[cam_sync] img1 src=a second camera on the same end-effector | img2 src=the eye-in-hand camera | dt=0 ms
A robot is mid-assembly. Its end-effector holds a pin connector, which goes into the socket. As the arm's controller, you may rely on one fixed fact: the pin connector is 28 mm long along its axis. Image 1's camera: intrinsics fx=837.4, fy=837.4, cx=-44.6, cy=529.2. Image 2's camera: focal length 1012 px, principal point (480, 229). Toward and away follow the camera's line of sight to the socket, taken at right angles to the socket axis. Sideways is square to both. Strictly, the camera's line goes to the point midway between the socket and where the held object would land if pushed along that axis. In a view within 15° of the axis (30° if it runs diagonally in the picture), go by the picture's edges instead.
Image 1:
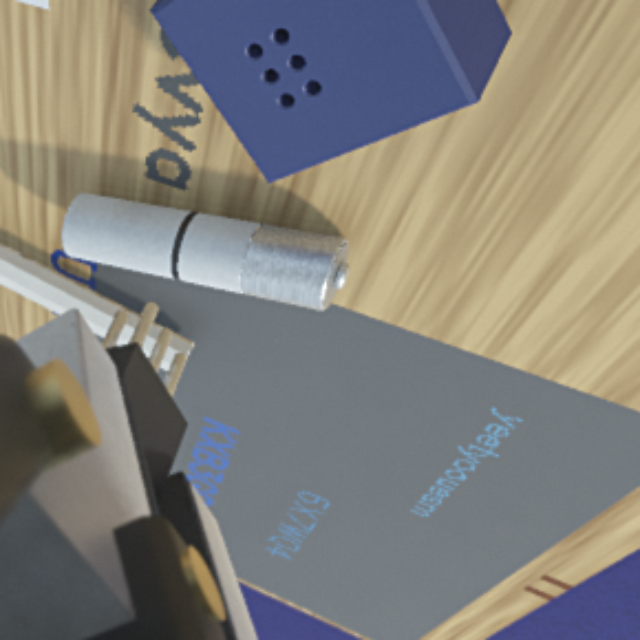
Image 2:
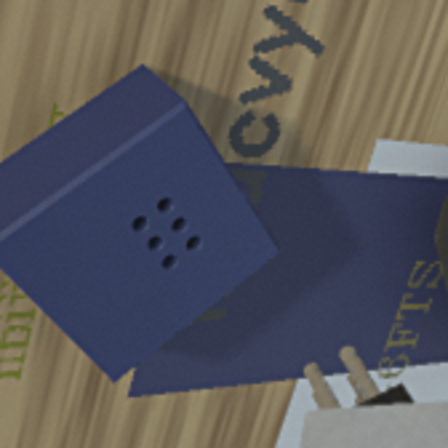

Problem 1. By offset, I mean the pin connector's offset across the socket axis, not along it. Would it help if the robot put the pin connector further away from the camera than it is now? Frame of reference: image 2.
Yes

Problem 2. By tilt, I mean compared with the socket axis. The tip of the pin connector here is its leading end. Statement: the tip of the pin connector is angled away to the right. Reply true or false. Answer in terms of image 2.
true

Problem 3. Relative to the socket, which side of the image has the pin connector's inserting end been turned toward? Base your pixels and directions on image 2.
Right

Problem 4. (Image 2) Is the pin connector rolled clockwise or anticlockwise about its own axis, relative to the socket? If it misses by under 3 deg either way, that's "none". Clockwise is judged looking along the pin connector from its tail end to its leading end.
clockwise
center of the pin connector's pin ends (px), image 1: (151, 336)
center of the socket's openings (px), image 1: (283, 70)
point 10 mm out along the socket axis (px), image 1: (247, 130)
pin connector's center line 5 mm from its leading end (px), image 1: (136, 370)
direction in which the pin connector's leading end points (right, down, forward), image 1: [0.40, -0.80, 0.44]
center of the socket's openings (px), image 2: (168, 234)
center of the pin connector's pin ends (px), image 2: (336, 384)
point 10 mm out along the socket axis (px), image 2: (207, 276)
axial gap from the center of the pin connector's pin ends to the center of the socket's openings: 3.7 cm
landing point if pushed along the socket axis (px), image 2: (163, 206)
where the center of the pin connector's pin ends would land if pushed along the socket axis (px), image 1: (288, 101)
